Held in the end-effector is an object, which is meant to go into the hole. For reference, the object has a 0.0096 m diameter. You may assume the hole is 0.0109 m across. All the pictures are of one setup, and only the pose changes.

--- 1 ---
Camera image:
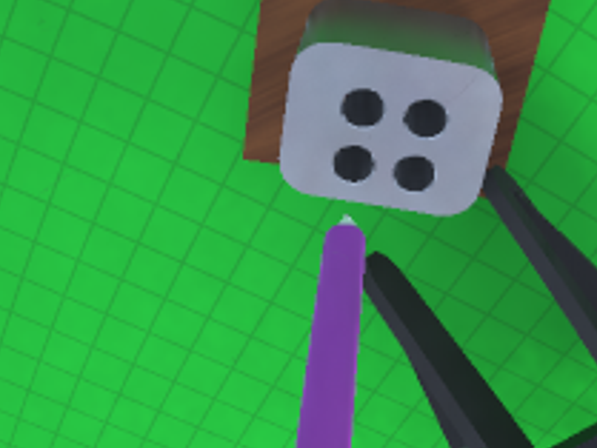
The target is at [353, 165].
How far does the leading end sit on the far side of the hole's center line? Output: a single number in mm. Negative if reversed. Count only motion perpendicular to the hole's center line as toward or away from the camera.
0.0
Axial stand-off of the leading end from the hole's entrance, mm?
28.9 mm

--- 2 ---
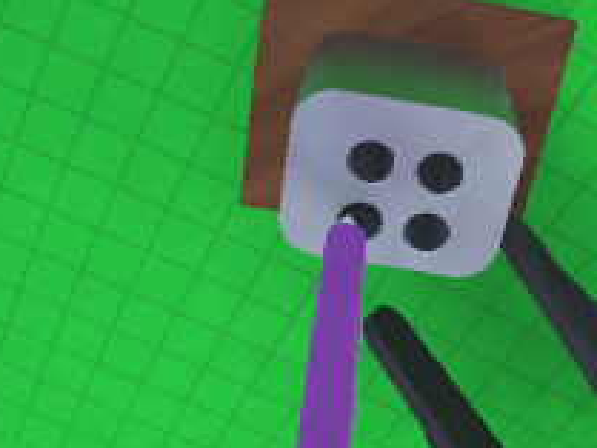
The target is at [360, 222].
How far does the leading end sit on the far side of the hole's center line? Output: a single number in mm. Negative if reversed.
-2.8
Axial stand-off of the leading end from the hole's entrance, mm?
1.8 mm

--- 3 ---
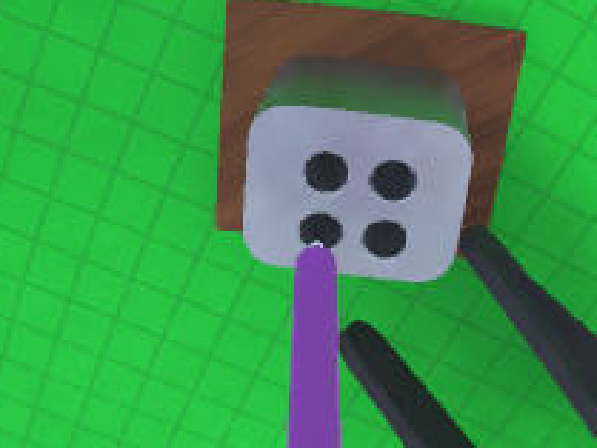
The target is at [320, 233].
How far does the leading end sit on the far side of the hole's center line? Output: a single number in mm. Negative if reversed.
-1.9
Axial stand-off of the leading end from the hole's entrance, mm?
8.2 mm

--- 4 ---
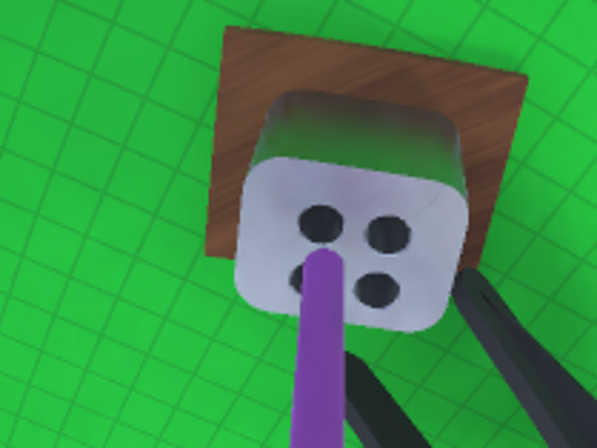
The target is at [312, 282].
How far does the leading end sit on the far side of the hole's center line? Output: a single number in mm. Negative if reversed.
-11.8
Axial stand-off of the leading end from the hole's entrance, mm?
0.2 mm

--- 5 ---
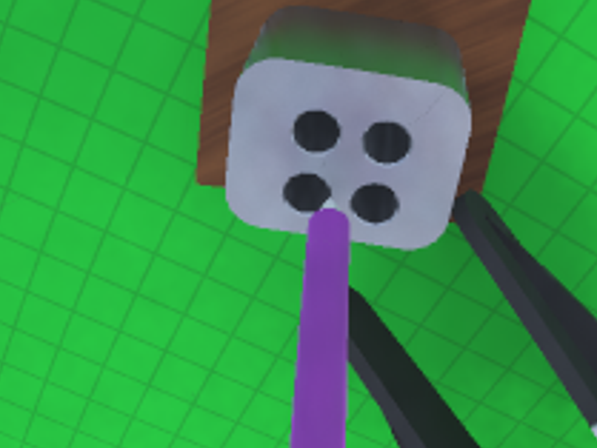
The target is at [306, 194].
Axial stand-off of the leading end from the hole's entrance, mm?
2.0 mm

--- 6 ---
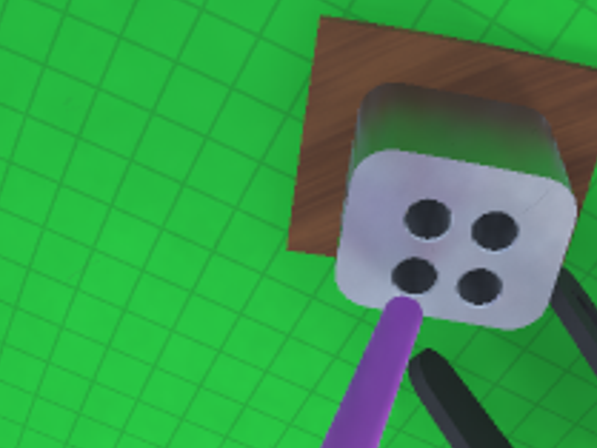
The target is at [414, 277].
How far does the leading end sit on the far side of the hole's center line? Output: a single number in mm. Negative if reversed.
4.6
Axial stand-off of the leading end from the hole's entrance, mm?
1.5 mm

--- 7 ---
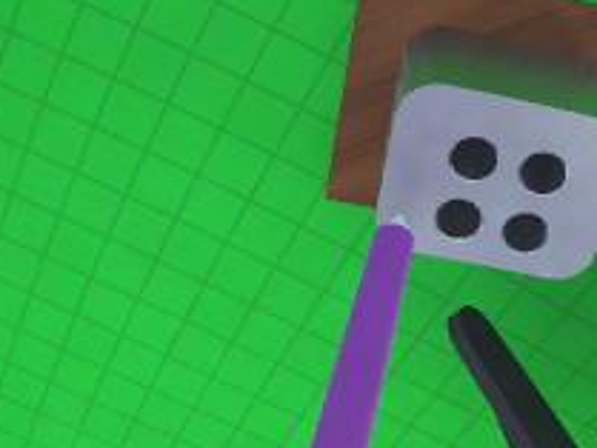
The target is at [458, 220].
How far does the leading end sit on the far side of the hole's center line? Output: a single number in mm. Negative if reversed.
-0.6
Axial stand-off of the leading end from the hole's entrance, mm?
0.2 mm

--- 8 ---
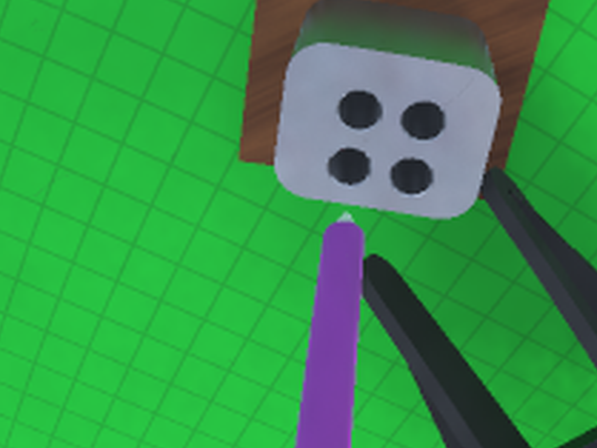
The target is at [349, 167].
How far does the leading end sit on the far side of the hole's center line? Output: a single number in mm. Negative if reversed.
-0.1
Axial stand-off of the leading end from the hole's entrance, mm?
25.3 mm
